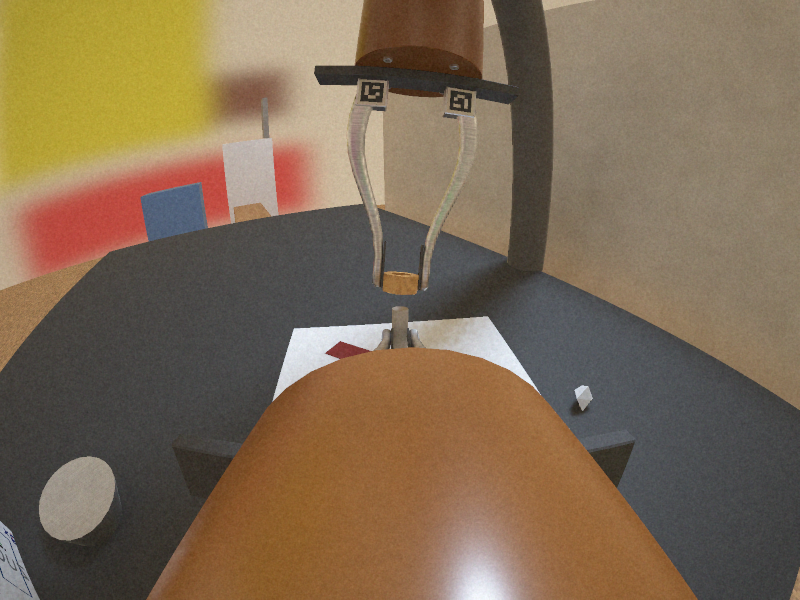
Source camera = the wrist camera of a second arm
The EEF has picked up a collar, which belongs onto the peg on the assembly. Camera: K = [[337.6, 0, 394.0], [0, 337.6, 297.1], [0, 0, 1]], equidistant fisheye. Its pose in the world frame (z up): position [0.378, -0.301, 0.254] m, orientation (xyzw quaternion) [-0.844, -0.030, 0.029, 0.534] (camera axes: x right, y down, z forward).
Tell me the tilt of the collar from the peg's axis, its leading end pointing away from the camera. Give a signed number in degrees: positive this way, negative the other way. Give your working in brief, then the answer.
If it were straight, the collar would be seen about 77° from end-on
It's seen about 80° from end-on
Its rear end leans 80 - 77 = 3° further from the camera, so its leading end points nearer to the camera
Answer: -3
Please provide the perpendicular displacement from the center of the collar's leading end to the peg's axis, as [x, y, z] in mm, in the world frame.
[0.6, -6.0, 1.2]
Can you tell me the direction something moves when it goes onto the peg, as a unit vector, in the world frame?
[0.00, -0.20, -0.98]
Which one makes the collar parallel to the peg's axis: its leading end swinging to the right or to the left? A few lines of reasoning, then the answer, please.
Leading end at (399, 291)
10 mm back along its center line: (401, 273)
If it were straight, that would be at (399, 273)
The difference has a component of 1.4 px to the right
At about 1.81 px/mm, that's 1.4 / 1.81 = 0.8 mm
Its rear end leans asin(0.8 / 10) = 5° that way, so its leading end points to the left
Answer: Right
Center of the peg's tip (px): (400, 308)
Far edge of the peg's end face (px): (400, 306)
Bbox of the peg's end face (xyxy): [391, 306, 408, 310]
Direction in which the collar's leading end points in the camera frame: [-0.08, 0.98, 0.19]
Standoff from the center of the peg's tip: 8.1 mm
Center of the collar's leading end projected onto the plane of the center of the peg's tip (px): (399, 305)
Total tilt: 5°
